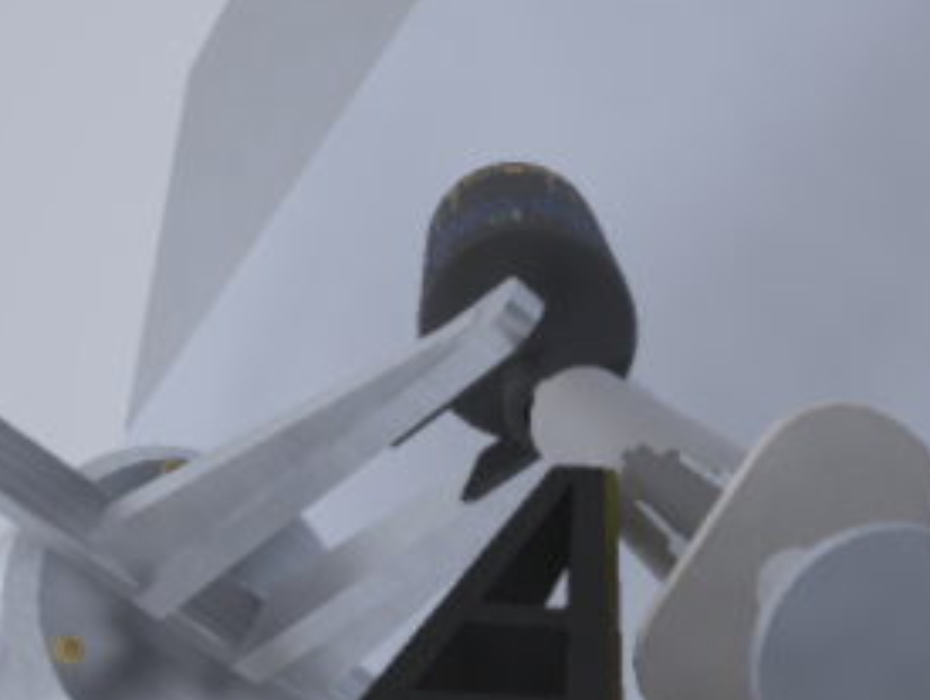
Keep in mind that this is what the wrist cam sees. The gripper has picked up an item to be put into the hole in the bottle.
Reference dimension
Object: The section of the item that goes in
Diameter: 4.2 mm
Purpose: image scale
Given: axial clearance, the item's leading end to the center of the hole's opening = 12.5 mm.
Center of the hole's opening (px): (541, 414)
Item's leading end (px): (549, 393)
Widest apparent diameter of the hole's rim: 38 px
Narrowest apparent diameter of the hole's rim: 36 px
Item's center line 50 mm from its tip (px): (643, 467)
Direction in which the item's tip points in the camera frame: [-0.15, -0.16, 0.98]
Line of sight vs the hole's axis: 17°
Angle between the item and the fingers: 20°
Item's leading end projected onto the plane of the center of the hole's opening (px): (544, 364)
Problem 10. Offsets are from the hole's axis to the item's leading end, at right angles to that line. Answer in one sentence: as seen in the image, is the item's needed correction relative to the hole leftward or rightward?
Its needed correction is leftward.
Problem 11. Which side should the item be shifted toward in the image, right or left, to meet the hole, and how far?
Left, 1.4 mm
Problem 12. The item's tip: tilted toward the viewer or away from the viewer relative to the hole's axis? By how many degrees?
Away, 8°
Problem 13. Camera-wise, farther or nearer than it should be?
Nearer
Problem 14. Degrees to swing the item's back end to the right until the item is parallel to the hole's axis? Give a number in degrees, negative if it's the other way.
-7
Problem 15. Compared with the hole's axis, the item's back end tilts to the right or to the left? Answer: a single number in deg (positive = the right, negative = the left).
7
